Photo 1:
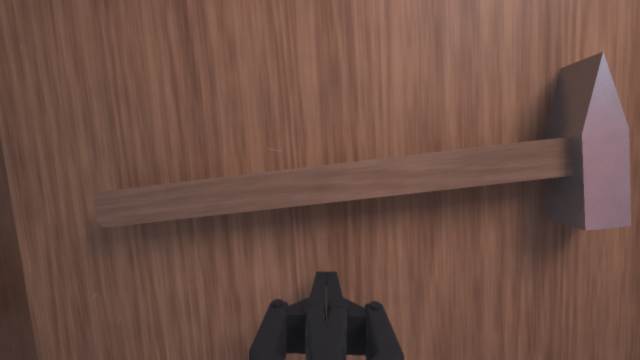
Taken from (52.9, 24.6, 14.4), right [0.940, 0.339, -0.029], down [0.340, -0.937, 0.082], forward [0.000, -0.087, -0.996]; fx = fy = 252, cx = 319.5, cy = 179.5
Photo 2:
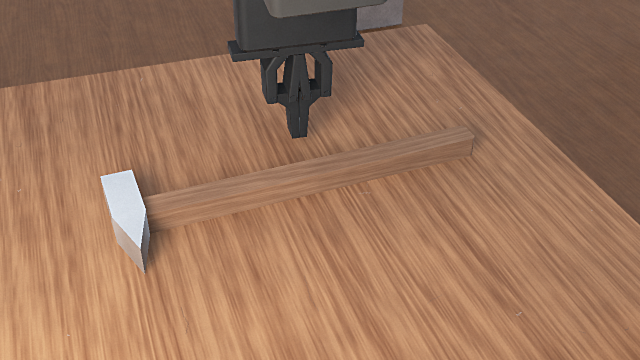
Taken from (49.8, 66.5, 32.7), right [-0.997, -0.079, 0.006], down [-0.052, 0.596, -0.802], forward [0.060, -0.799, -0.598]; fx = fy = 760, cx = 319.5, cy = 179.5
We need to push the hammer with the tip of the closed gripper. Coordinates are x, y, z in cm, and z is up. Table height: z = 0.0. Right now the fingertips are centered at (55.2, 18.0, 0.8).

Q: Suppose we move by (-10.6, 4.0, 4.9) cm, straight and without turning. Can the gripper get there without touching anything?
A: Yes

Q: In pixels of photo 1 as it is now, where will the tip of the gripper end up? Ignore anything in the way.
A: (82, 151)
